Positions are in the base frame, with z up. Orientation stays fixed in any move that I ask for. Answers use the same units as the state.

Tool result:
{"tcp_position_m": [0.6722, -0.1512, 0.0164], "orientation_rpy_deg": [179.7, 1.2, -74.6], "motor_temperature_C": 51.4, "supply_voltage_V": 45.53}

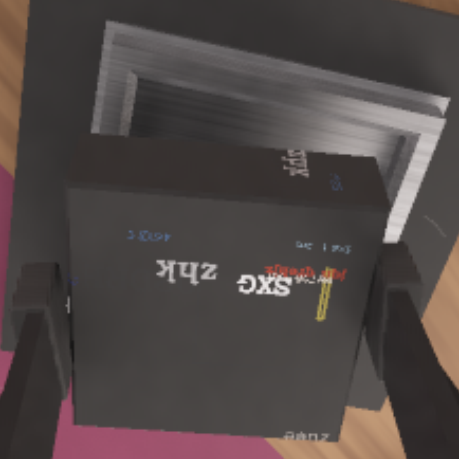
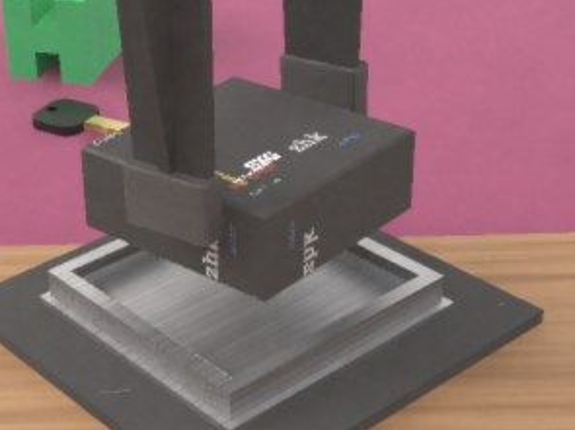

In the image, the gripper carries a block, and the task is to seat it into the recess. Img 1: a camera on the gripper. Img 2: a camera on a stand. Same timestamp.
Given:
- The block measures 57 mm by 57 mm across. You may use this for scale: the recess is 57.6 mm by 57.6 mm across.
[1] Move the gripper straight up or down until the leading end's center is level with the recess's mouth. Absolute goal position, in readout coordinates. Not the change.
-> [0.6722, -0.1512, 0.0043]
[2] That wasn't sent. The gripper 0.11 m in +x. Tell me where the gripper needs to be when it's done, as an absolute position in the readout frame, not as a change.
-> [0.7822, -0.1512, 0.0164]
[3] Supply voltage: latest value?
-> 45.53 V
